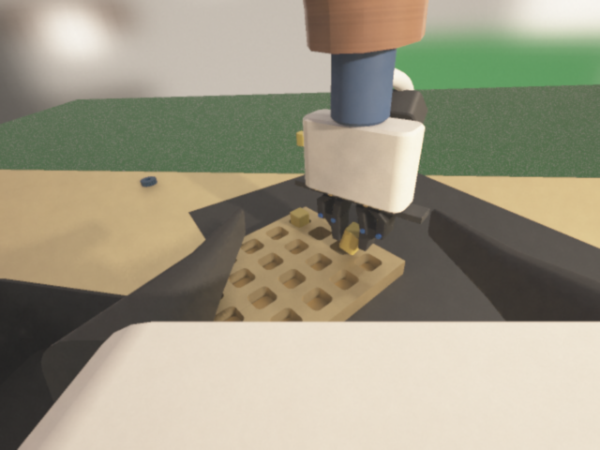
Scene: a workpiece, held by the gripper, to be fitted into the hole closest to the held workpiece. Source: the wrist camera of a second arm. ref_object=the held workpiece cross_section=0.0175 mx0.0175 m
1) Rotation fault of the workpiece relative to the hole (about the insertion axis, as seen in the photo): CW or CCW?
CCW

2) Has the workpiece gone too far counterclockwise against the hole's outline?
Yes

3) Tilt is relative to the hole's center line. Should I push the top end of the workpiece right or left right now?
Left

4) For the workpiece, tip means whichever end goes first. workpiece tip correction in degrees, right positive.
15

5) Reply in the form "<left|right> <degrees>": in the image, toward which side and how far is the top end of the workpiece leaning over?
right 15

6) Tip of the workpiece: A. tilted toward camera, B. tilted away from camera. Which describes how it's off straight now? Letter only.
B

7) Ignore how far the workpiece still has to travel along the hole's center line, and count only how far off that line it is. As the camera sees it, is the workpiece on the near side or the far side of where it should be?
the near side

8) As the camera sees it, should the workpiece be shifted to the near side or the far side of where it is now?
the far side

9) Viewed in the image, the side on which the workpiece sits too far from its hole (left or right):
Right

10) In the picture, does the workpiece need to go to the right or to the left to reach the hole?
It needs to go to the left.
